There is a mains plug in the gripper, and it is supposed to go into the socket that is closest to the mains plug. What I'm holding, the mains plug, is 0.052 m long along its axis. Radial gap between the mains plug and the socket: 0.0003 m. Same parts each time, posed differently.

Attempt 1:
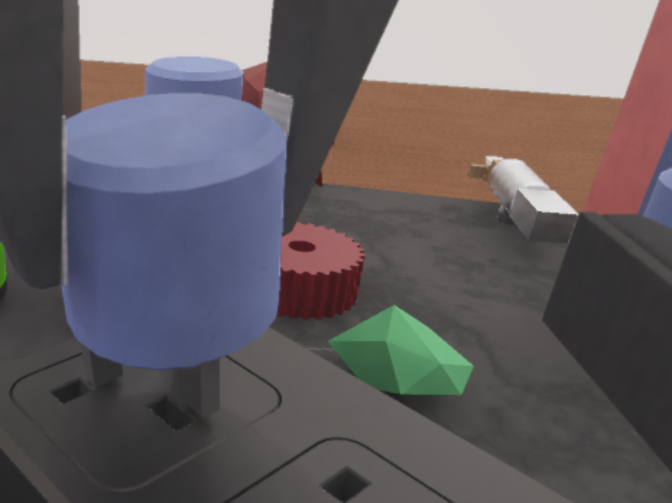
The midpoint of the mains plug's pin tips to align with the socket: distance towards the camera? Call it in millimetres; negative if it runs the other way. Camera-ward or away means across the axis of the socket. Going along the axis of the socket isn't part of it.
1.7
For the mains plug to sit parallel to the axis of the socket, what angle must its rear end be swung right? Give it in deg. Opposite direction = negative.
5
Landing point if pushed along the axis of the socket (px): [176, 388]
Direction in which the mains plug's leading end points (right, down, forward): [0.05, 0.83, 0.55]

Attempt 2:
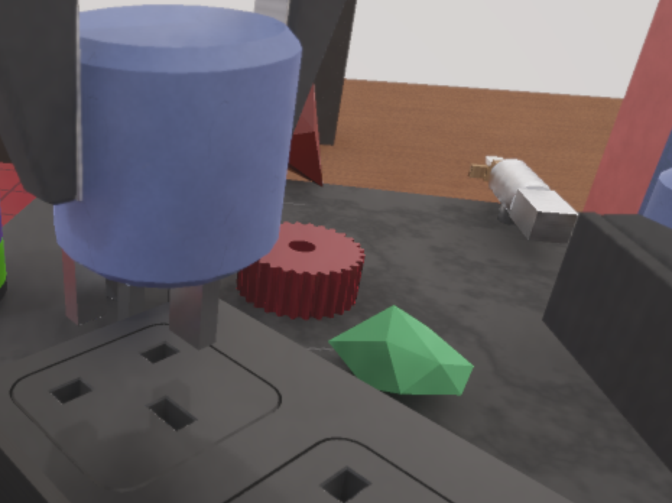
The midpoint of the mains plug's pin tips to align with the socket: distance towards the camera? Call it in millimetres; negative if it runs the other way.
1.6
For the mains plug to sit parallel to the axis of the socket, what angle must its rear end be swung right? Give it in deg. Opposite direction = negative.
1
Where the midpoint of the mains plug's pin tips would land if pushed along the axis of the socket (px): [162, 388]
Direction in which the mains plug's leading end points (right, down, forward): [-0.02, 0.85, 0.53]

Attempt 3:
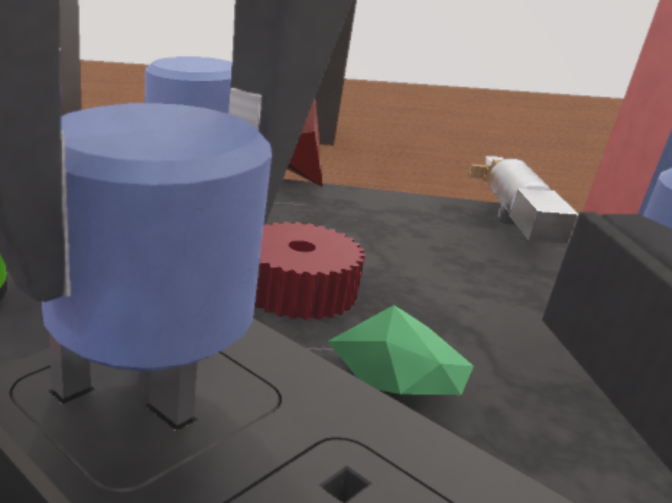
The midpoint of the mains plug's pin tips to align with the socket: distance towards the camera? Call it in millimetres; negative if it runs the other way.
0.0
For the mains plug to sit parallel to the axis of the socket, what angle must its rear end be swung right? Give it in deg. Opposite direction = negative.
0
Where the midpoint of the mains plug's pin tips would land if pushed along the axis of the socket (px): [146, 393]
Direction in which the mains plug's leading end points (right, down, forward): [-0.03, 0.87, 0.49]

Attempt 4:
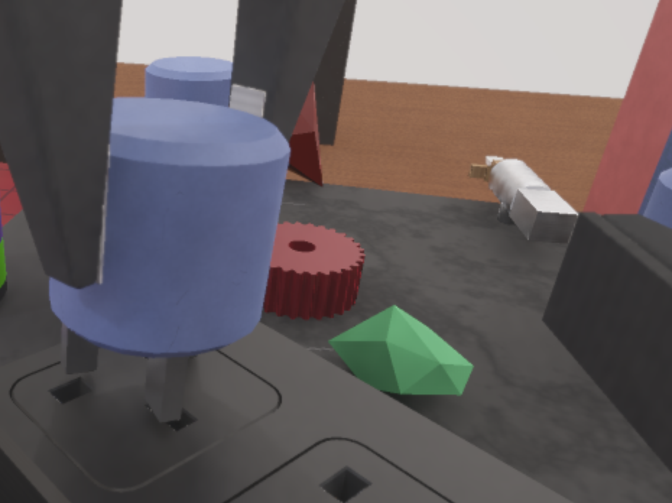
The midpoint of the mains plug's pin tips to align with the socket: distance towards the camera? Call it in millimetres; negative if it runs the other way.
-0.1
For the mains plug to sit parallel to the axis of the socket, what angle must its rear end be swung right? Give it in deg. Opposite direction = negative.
-3
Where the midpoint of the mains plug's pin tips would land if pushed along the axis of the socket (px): [147, 393]
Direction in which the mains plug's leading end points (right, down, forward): [-0.09, 0.89, 0.45]
